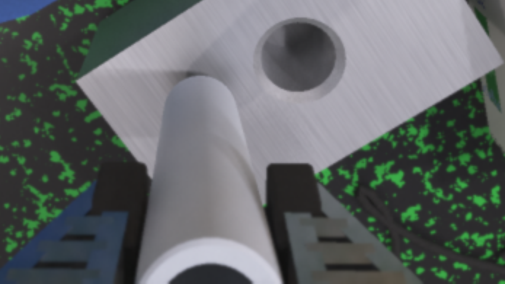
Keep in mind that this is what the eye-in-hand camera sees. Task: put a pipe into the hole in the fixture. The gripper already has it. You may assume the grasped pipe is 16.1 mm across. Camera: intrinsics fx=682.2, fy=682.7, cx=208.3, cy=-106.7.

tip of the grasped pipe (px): [200, 113]
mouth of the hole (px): [299, 61]
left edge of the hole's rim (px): [261, 65]
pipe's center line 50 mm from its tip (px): [204, 202]
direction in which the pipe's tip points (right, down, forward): [-0.02, 0.06, 1.00]
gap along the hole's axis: 7.4 mm
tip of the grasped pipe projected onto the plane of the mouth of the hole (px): [200, 96]
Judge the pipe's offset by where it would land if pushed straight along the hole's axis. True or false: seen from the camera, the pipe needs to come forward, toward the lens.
True
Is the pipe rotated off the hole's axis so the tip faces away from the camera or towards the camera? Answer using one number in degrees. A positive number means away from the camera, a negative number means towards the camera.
15
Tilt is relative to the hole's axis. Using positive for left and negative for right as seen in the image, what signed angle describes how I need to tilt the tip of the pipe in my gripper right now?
-3°
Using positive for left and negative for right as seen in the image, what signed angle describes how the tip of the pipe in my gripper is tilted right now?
3°
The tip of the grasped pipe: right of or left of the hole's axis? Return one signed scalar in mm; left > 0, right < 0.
23.3
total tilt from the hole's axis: 16°
